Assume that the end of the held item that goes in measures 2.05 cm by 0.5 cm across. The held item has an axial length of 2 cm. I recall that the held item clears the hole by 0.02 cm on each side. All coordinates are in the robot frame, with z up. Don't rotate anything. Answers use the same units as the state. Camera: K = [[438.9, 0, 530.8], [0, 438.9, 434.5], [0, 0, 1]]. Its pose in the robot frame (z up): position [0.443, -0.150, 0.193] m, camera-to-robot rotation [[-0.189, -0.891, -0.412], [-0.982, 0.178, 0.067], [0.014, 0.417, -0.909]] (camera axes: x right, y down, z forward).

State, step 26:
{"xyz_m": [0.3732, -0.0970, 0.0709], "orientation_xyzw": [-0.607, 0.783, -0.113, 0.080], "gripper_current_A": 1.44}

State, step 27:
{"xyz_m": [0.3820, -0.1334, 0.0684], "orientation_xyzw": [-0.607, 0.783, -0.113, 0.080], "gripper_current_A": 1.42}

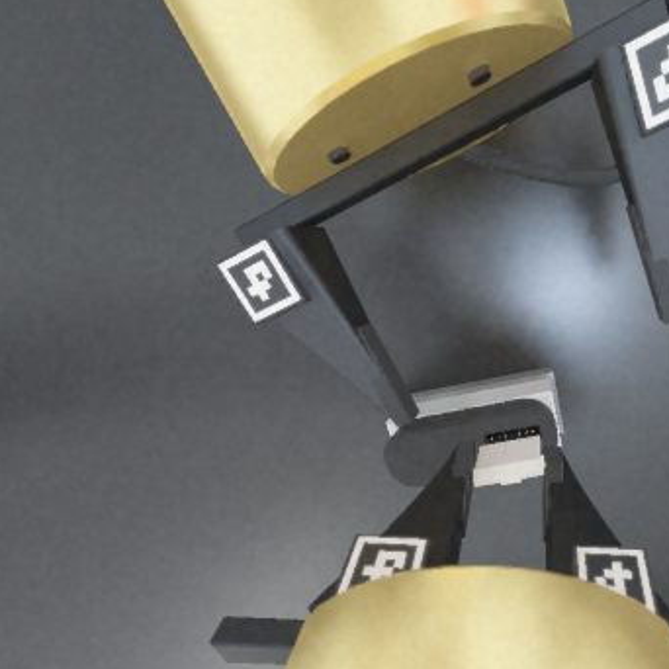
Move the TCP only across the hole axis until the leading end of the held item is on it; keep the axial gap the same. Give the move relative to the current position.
[0.0001, 0.0000, 0.0000]

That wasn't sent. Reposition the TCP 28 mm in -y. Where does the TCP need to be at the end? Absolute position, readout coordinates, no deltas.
[0.3820, -0.1614, 0.0684]

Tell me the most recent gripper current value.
1.42 A
